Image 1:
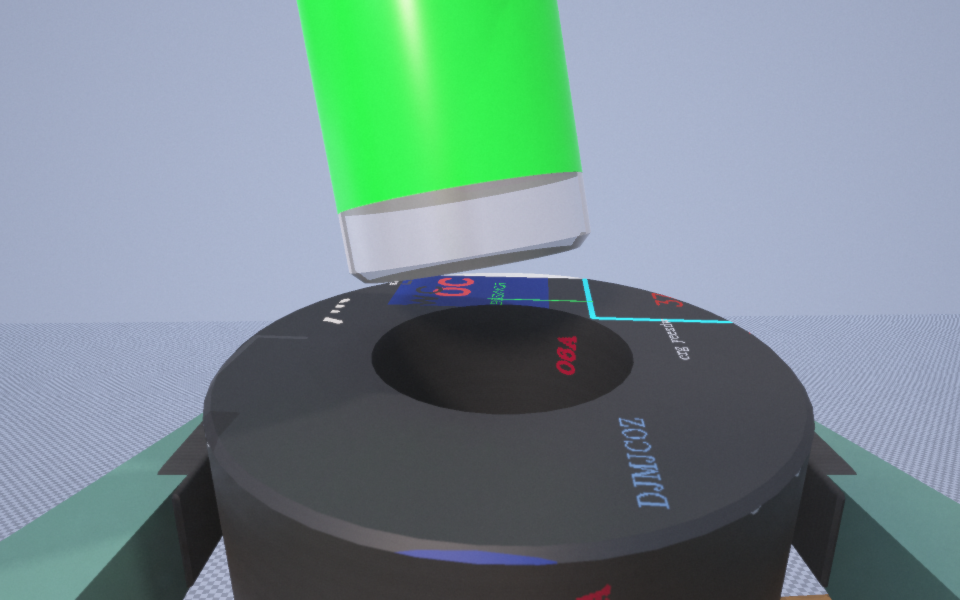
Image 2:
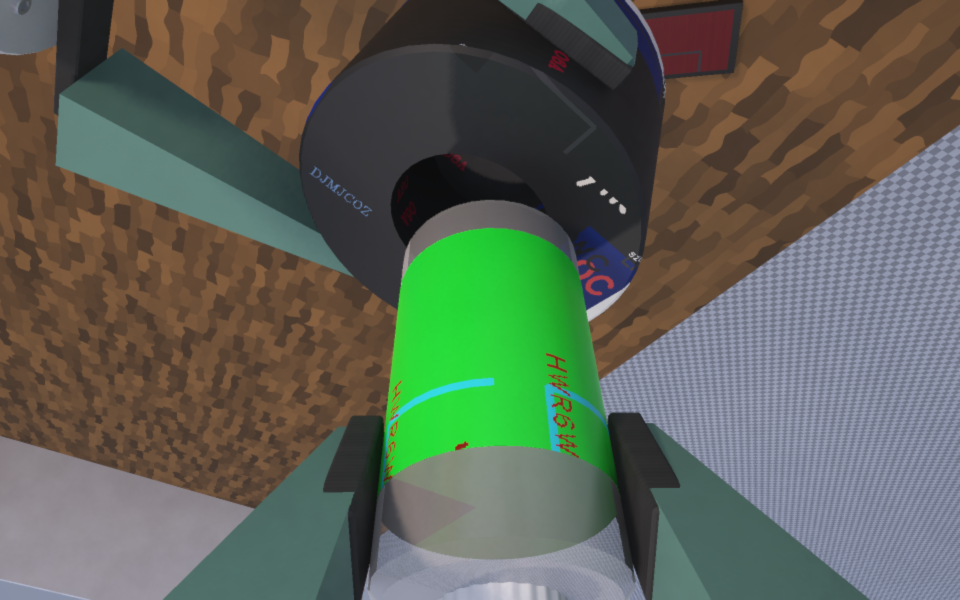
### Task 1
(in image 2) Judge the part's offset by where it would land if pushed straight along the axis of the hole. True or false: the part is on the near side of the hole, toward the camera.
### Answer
True
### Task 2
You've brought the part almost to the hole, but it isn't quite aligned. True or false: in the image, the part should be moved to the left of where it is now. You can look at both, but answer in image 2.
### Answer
True
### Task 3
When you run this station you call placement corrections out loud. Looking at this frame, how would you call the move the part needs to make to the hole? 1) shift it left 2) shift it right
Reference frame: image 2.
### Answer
1
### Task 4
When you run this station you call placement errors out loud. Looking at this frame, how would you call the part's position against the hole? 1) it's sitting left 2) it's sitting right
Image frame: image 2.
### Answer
2
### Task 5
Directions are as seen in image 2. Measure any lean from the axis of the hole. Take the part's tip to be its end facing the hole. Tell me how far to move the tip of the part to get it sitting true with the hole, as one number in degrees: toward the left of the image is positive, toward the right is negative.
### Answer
-15°
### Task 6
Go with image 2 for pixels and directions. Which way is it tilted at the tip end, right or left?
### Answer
left
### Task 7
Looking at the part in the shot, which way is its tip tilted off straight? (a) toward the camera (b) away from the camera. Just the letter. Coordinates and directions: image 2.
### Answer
b
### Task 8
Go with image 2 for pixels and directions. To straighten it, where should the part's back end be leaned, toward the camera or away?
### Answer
It should be leaned away from the camera.
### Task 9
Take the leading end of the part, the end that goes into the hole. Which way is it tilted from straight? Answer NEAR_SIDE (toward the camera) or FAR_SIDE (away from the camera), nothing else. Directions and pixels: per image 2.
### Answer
FAR_SIDE
